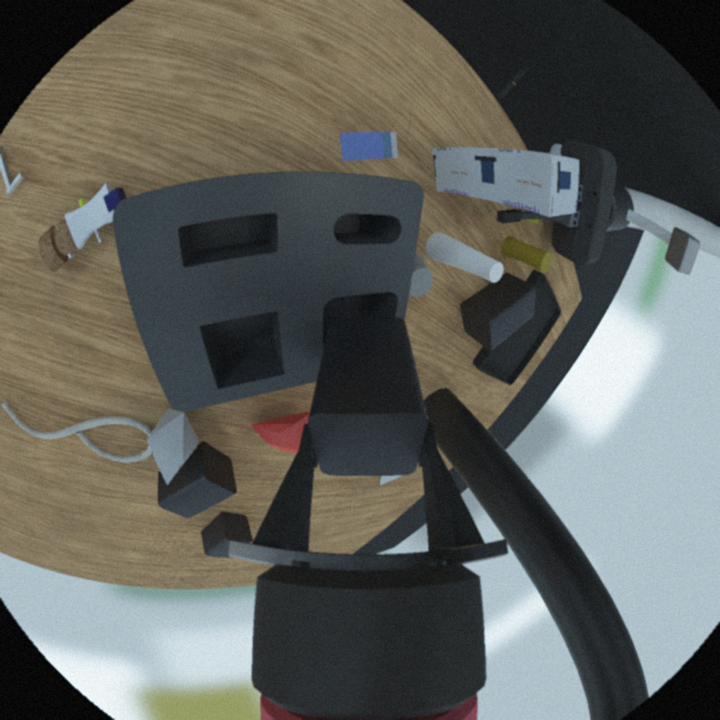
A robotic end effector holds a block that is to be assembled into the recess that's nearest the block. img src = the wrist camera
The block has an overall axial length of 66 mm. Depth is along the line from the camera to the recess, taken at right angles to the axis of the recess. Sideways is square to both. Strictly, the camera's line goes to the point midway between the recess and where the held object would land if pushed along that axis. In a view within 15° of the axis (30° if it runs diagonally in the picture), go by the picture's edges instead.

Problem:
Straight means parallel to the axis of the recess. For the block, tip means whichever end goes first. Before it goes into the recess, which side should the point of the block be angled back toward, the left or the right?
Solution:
It should be angled back toward the left.

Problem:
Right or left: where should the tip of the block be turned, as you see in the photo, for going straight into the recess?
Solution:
left

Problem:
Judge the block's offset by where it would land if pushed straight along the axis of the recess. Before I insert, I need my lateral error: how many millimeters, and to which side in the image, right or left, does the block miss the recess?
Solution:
4 mm, left

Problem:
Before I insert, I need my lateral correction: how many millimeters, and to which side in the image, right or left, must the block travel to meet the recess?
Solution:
4 mm, right

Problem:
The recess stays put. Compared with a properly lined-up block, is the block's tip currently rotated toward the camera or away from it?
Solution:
The tip is rotated 16° away from the camera.

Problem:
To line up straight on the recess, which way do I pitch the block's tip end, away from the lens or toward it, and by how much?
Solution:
Toward the lens, 16°

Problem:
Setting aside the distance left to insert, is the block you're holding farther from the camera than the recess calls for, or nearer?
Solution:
Farther

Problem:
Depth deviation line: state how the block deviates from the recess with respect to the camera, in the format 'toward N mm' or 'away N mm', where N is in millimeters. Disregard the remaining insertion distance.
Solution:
away 5 mm

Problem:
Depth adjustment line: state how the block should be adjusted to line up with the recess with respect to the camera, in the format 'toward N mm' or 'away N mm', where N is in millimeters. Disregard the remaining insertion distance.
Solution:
toward 5 mm

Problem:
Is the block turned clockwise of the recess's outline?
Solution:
No.

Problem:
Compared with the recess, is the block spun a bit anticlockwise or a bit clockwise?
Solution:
anticlockwise
